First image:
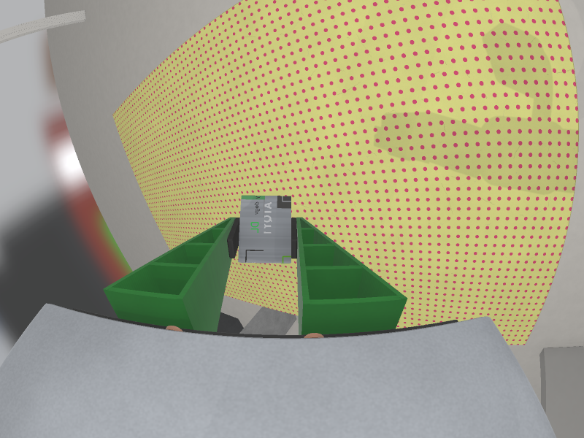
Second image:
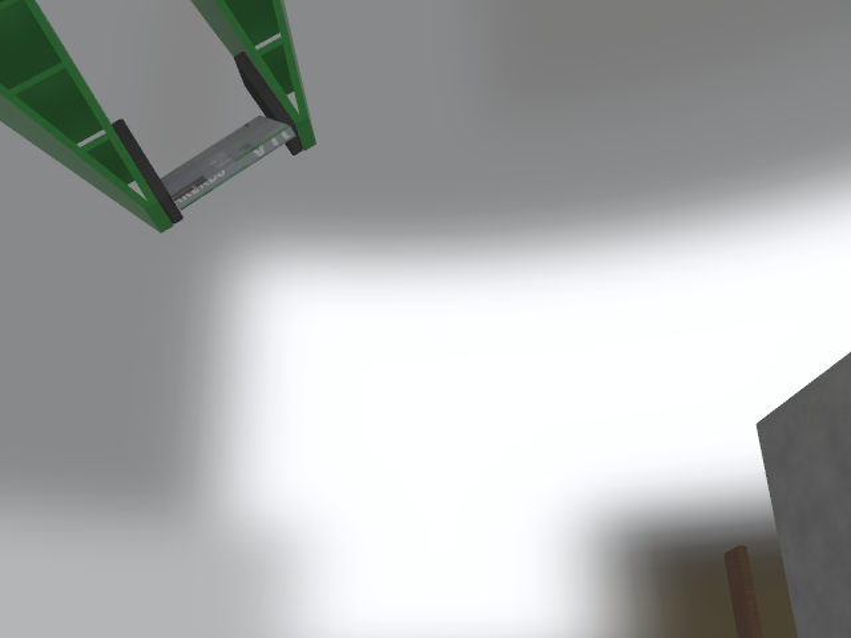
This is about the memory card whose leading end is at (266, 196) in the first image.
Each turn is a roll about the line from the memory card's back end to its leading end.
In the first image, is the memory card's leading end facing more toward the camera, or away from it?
Away

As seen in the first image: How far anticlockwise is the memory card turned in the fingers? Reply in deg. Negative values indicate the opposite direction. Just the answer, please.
-3

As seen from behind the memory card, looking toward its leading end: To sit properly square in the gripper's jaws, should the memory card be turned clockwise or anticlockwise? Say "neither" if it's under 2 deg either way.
Anticlockwise

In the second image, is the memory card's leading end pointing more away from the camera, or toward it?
Toward
